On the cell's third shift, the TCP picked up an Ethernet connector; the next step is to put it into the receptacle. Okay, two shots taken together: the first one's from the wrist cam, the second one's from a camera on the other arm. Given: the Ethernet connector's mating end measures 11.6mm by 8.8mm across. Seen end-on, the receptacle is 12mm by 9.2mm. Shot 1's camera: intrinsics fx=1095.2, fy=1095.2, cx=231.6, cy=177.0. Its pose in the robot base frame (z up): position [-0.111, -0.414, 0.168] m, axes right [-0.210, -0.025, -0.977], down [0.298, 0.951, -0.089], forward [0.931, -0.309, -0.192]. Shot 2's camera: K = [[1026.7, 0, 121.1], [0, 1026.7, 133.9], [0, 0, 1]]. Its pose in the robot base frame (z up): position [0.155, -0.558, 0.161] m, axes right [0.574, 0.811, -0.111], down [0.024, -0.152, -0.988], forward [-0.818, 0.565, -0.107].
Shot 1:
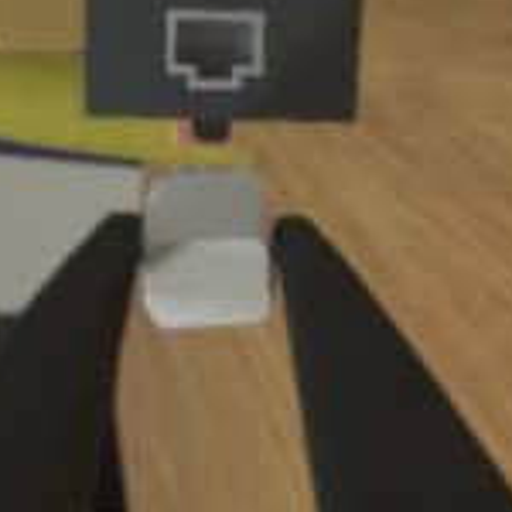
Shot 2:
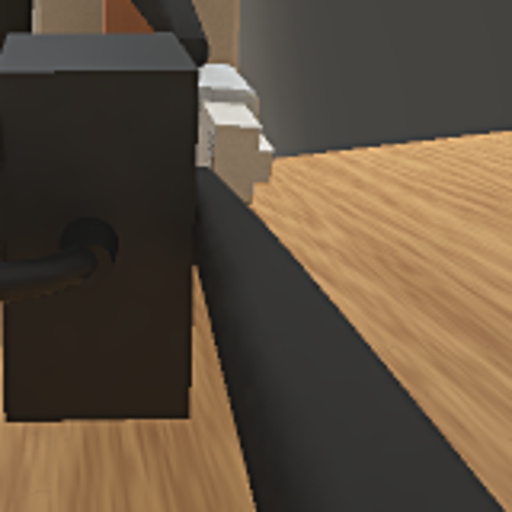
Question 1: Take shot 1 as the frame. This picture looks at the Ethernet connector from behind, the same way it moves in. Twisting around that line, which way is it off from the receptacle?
Counterclockwise.

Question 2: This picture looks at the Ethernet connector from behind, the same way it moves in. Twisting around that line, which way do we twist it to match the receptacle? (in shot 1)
Clockwise.

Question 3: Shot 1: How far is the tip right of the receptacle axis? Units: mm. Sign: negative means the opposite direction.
-0.7

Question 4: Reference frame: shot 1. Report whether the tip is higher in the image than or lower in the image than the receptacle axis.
Lower

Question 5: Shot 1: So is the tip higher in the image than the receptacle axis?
No
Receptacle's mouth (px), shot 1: [215, 42]
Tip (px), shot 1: [210, 187]
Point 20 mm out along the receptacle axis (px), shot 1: [214, 62]
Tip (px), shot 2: [234, 165]
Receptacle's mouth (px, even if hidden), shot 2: [83, 175]
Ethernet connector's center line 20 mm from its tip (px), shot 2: [213, 130]
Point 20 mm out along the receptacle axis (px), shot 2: [80, 138]
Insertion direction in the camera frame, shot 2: [0.06, 0.25, -0.97]
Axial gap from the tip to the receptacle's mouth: 3.5 mm
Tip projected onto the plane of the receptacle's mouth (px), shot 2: [238, 172]
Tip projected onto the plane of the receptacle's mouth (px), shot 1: [211, 181]
